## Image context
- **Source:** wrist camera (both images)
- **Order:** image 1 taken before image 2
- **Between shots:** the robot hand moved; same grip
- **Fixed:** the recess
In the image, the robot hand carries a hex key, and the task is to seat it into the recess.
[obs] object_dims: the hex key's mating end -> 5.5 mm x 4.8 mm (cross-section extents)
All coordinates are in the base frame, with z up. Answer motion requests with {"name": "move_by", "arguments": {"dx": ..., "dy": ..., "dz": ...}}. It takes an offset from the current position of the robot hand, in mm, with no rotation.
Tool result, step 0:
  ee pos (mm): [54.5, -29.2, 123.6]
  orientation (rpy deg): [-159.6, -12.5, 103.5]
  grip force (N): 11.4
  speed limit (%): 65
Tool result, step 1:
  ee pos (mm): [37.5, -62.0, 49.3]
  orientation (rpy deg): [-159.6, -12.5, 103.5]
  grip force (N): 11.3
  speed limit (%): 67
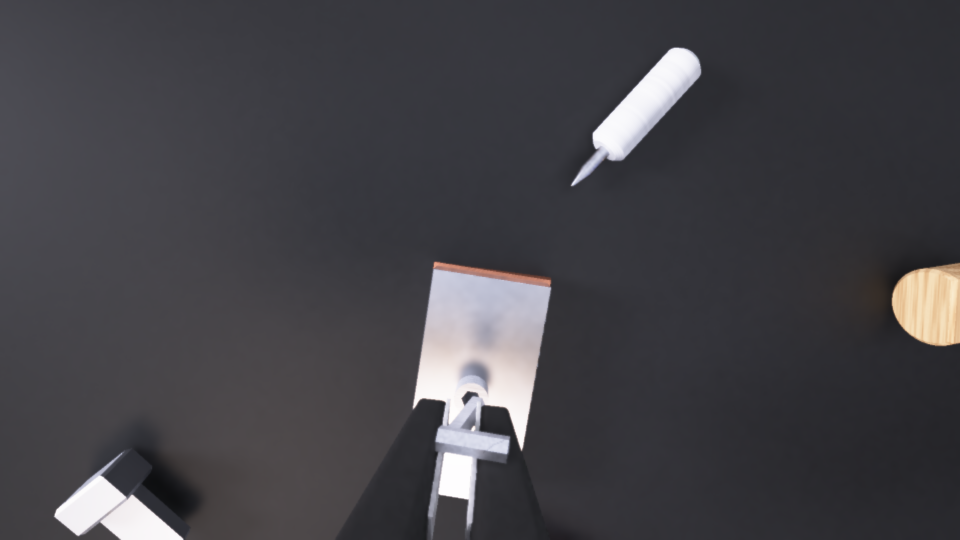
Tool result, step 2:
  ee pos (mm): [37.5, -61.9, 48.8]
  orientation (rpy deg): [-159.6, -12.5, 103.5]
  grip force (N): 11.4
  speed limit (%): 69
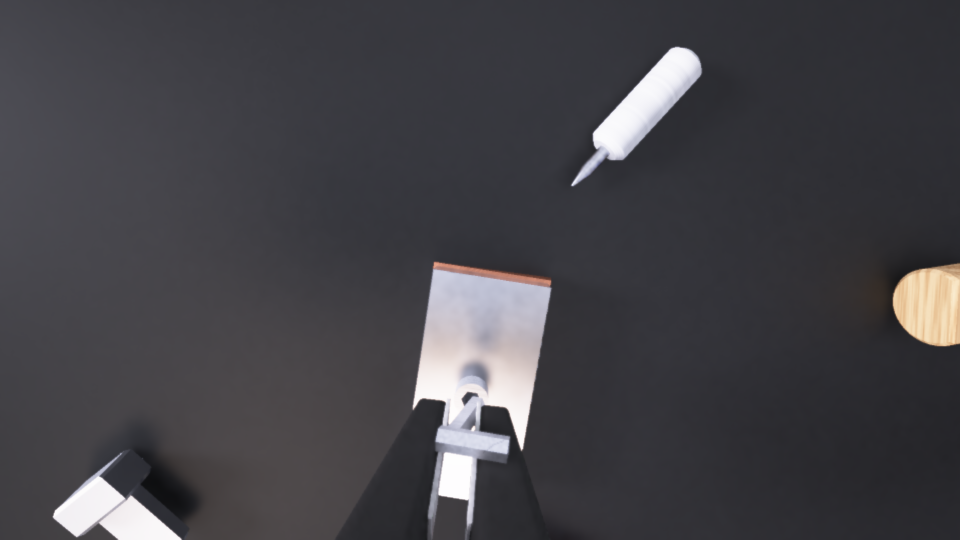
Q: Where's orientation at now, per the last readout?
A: [-159.6, -12.5, 103.5]
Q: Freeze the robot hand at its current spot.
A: {"name": "move_by", "arguments": {"dx": 0.0, "dy": 0.0, "dz": 0.0}}
